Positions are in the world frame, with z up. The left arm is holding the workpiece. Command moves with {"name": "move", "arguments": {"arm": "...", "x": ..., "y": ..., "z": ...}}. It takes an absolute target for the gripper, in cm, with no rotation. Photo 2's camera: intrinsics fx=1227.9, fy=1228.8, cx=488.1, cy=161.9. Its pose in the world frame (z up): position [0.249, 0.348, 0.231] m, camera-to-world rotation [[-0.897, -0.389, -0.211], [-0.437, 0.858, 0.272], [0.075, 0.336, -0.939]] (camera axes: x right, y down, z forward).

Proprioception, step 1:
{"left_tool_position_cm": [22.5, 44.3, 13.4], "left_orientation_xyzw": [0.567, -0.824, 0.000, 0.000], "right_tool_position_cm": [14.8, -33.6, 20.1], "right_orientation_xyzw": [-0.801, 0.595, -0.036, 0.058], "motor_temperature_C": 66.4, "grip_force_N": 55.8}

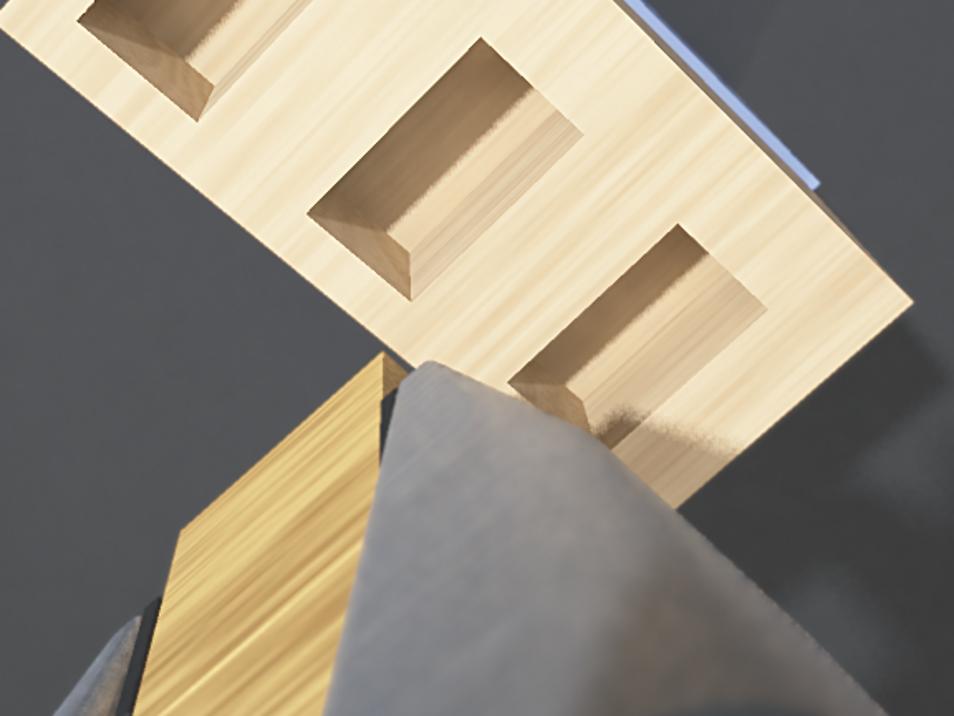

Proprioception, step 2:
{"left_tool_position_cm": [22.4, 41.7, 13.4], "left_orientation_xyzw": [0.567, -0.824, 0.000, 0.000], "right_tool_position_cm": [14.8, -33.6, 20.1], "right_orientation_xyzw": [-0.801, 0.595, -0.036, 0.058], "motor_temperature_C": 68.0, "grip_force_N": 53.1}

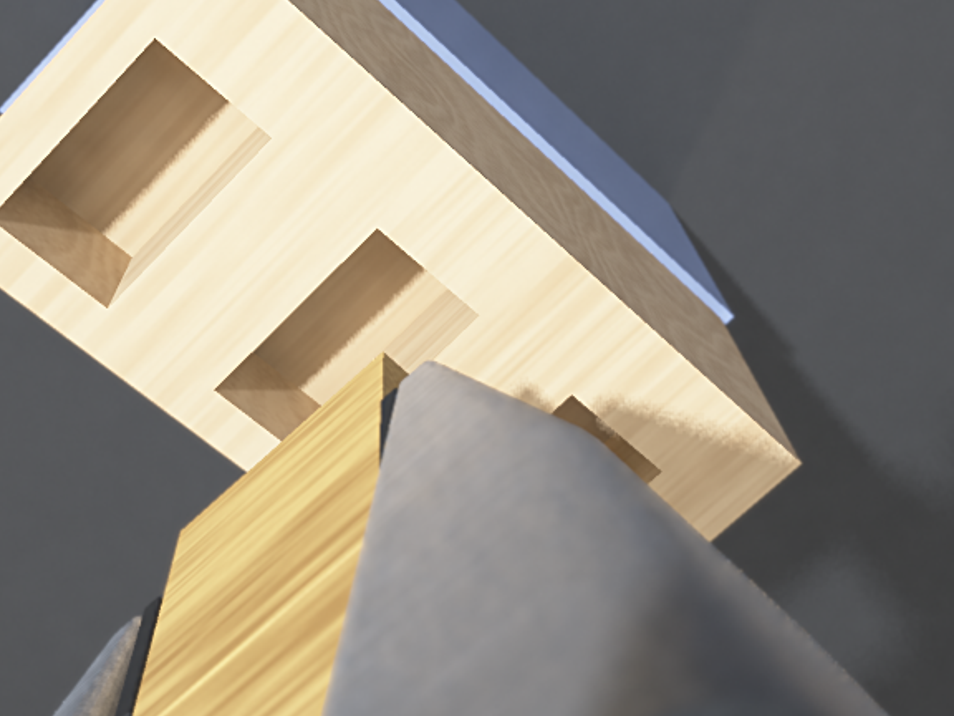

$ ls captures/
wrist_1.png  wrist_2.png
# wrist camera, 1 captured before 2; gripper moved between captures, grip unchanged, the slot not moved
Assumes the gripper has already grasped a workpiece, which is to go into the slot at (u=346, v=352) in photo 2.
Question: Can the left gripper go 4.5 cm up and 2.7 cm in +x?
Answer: {"name": "move", "arguments": {"arm": "left", "x": 25.1, "y": 41.7, "z": 17.9}}
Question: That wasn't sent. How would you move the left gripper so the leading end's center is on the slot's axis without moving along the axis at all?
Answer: {"name": "move", "arguments": {"arm": "left", "x": 22.4, "y": 41.8, "z": 13.4}}
